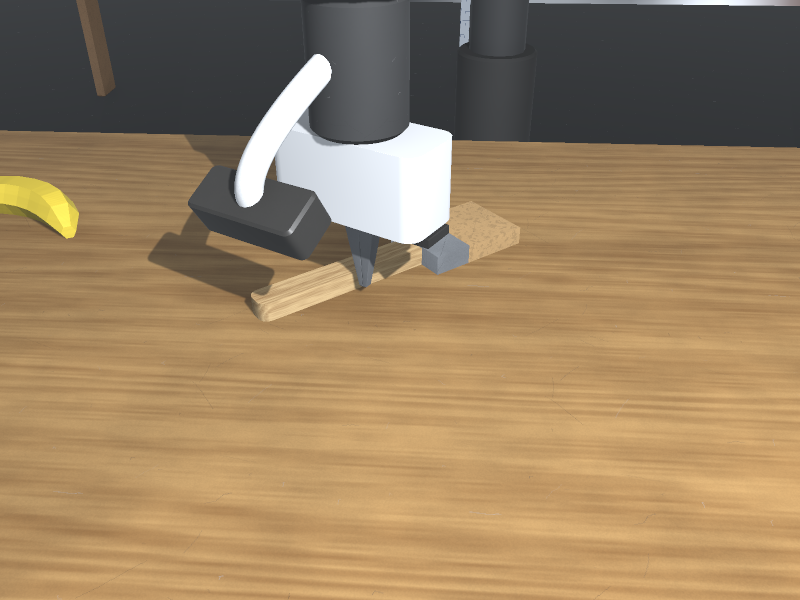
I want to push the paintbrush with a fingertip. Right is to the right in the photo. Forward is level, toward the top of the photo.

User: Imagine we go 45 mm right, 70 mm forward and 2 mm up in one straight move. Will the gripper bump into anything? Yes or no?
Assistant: Yes
